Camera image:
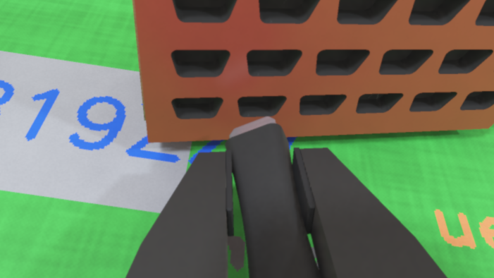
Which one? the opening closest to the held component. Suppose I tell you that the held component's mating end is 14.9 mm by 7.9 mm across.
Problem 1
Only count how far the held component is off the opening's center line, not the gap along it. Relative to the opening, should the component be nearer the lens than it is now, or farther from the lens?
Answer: Farther
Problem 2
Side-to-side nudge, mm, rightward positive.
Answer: 3.9 mm
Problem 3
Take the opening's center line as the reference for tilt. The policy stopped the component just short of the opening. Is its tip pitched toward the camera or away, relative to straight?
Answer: Its tip is pitched away from the camera.
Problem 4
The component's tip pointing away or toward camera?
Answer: away
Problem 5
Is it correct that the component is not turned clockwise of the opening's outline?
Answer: Yes
